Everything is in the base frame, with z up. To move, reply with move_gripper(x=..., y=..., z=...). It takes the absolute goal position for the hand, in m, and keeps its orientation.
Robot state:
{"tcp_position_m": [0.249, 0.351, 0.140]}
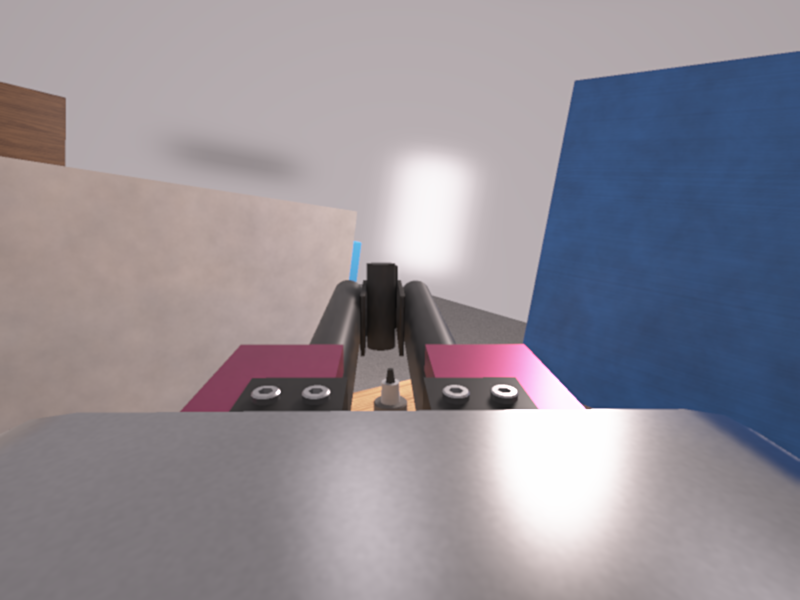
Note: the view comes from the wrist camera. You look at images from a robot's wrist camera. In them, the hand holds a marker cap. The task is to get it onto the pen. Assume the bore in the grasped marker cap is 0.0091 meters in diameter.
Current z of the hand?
0.140 m
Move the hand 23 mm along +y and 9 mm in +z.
move_gripper(x=0.249, y=0.374, z=0.149)
